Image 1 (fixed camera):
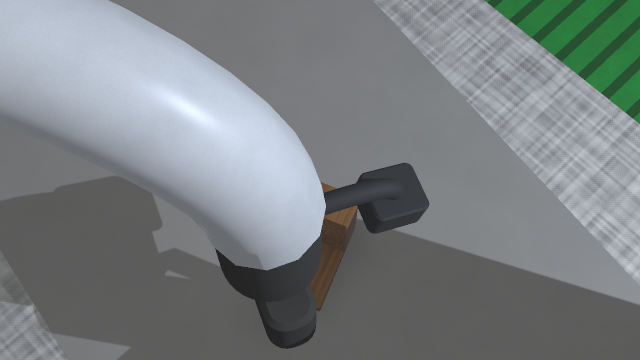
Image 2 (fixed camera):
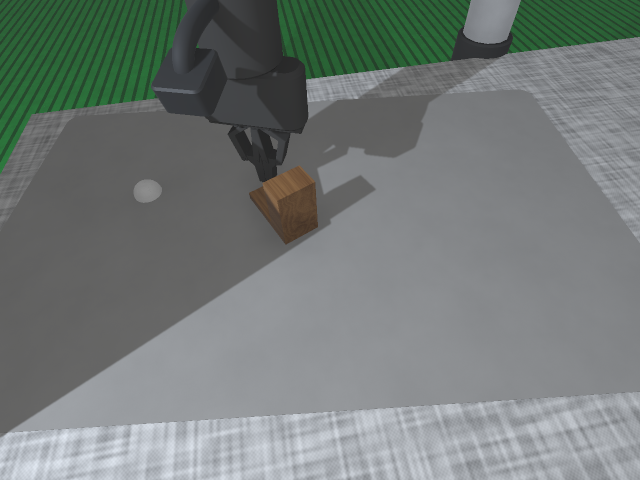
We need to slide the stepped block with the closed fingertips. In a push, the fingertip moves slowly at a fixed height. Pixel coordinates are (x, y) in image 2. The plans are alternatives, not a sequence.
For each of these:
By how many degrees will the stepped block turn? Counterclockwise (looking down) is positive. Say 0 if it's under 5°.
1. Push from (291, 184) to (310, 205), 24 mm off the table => -43
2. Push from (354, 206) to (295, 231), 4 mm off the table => -34
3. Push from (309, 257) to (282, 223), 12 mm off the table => -47
